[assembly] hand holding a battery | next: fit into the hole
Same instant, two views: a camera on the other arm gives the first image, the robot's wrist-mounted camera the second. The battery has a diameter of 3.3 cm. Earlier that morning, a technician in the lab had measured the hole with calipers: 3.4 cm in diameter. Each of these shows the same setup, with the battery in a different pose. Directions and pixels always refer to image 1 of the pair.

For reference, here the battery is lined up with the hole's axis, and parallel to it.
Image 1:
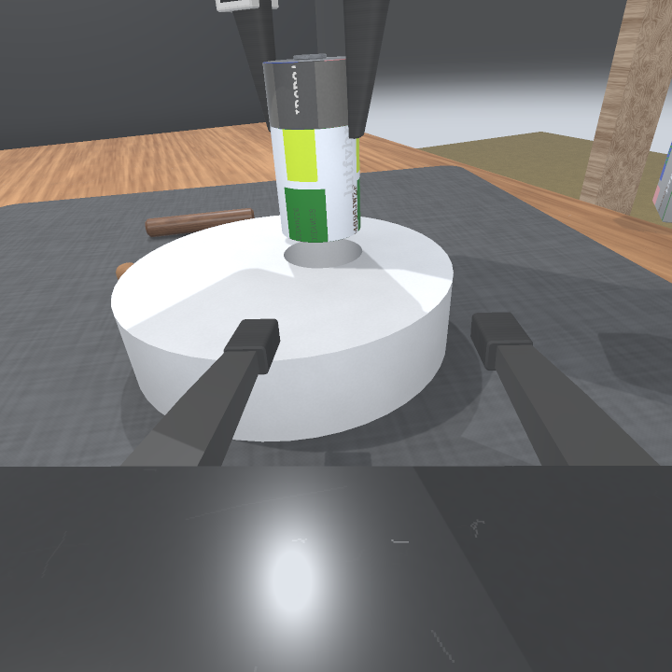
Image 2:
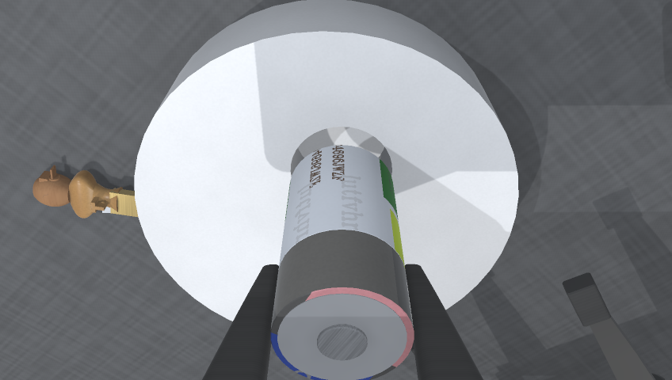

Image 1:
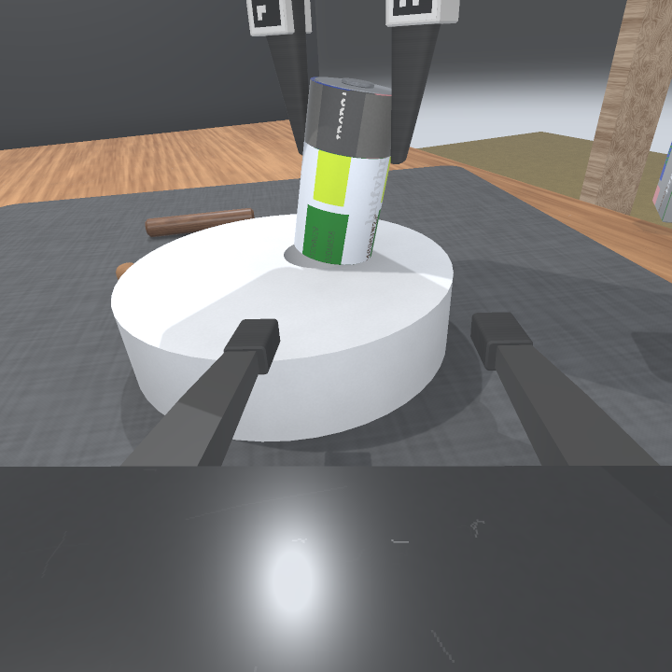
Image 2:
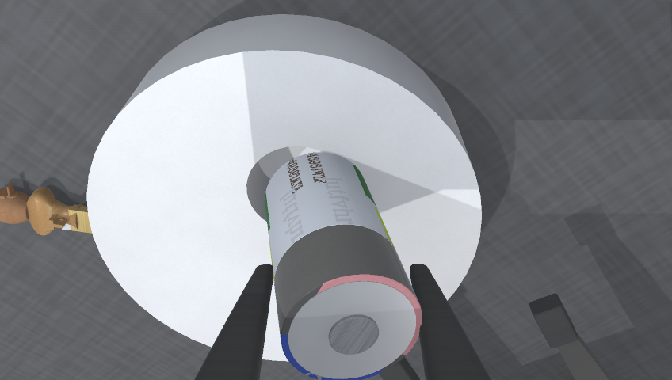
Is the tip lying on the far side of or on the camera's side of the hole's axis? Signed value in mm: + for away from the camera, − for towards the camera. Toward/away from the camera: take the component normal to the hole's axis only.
-3.7

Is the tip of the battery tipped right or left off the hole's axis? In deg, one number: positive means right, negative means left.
-10.8
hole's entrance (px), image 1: (322, 251)
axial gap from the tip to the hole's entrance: 3.1 mm

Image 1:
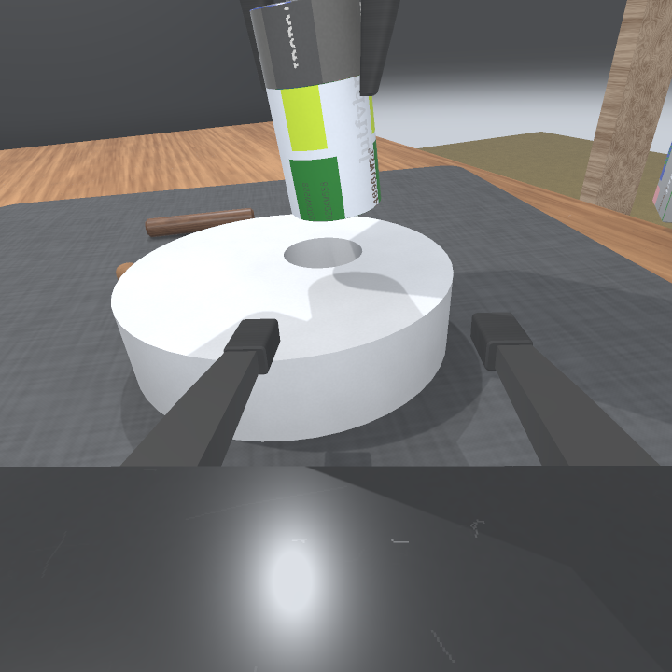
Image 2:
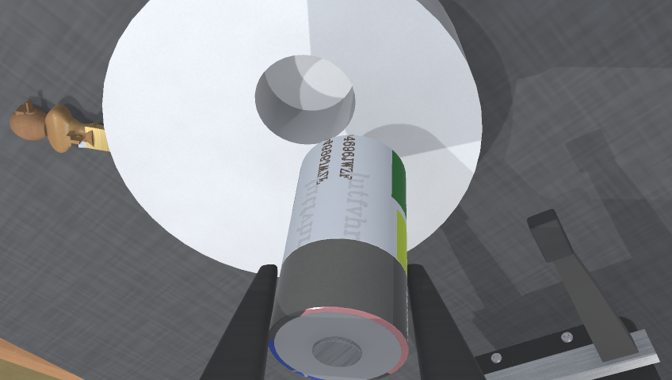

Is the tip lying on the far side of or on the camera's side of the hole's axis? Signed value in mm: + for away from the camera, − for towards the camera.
-19.2

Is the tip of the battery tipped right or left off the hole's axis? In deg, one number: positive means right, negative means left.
+5.7
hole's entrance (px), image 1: (322, 251)
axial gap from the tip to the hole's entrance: 26.0 mm

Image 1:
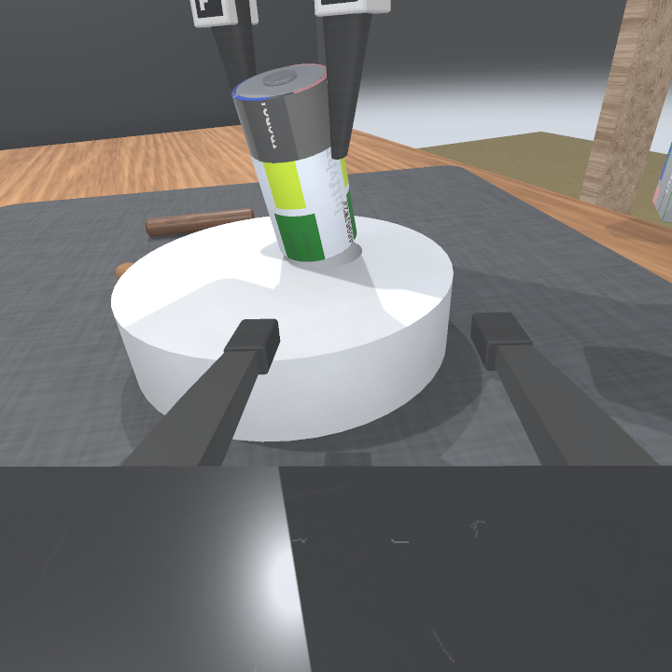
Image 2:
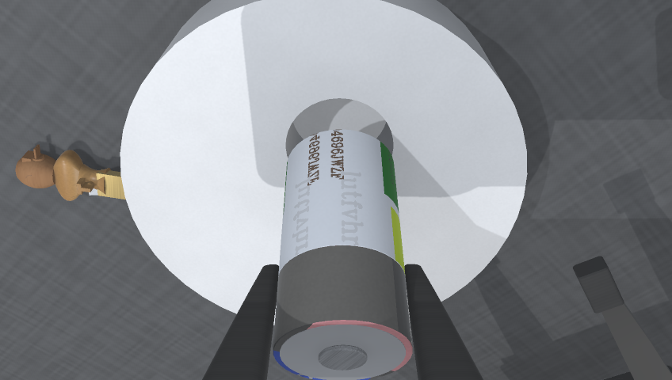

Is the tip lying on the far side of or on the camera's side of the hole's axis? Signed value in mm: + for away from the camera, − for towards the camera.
-2.7

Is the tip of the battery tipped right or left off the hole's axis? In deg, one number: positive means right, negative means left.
+8.0
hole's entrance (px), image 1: (322, 251)
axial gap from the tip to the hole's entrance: 7.1 mm

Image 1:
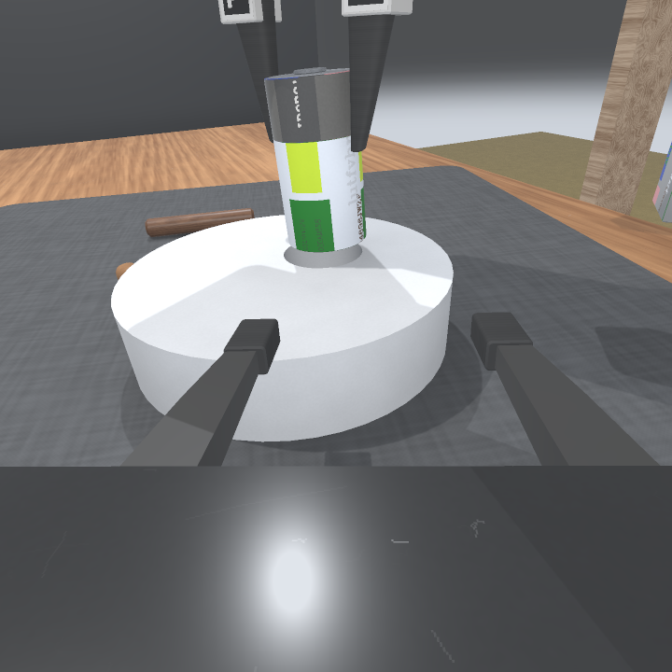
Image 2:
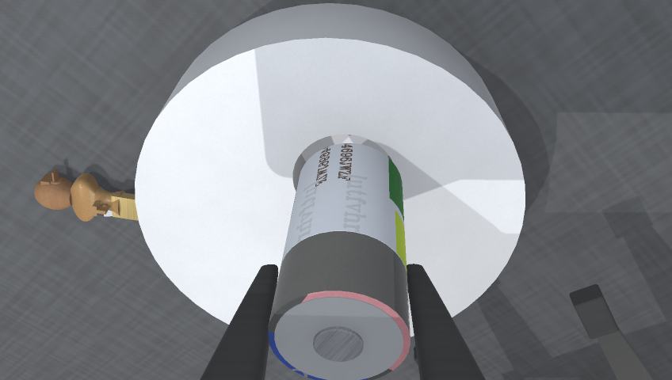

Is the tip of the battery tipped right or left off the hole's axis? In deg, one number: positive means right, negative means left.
+2.5
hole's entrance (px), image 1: (322, 251)
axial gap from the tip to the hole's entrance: 6.2 mm
